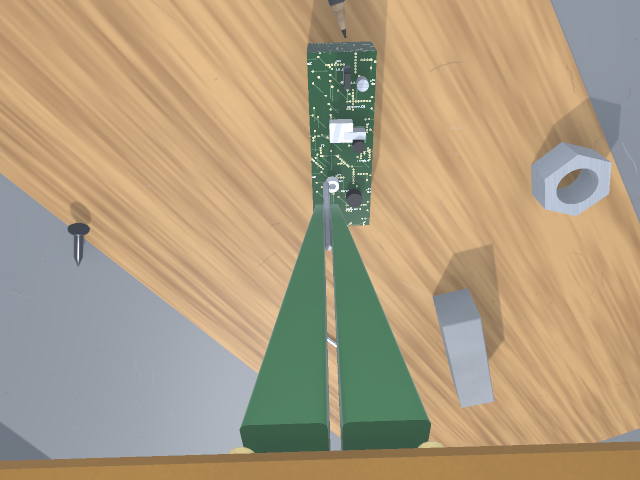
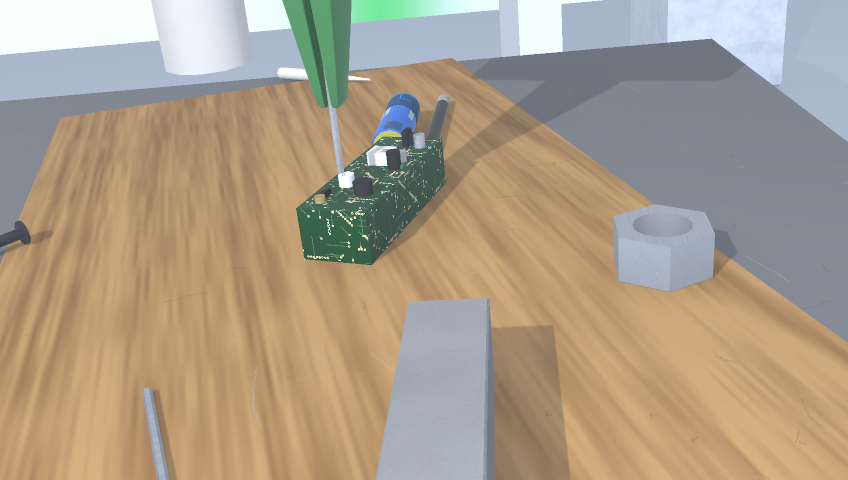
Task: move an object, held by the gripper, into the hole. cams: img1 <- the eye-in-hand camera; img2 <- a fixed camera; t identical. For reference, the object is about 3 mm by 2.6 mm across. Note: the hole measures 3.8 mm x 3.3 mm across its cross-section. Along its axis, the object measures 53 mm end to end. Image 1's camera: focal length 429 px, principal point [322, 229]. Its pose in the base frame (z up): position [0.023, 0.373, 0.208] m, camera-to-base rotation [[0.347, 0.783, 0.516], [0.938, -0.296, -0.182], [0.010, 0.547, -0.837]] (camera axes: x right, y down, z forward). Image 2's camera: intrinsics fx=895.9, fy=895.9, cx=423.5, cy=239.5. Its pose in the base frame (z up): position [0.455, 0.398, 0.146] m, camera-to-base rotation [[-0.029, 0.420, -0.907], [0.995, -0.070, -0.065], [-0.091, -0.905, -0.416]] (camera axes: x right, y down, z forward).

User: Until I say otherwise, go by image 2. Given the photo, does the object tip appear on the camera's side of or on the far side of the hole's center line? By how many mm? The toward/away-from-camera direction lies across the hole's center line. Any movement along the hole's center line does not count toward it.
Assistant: 3.0 mm to the far side
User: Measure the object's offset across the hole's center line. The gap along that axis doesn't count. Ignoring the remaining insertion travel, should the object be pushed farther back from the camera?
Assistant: No.
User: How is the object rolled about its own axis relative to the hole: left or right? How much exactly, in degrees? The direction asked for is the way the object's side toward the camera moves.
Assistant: Unclear from this view: probably between 4° left and 38° right. A closer look or another angle would help.
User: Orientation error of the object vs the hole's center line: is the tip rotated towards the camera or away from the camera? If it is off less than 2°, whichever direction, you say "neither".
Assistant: neither
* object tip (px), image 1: [326, 183]
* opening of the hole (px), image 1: [332, 186]
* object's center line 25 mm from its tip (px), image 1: [327, 210]
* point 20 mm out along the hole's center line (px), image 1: [333, 207]
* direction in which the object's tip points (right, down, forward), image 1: [-0.01, -0.55, 0.84]
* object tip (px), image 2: [340, 172]
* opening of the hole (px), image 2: [345, 174]
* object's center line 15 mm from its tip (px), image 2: [336, 137]
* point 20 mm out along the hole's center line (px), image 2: [339, 127]
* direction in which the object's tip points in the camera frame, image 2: [0.09, 0.90, 0.42]
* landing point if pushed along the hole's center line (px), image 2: [340, 172]
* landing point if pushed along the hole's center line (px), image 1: [326, 183]
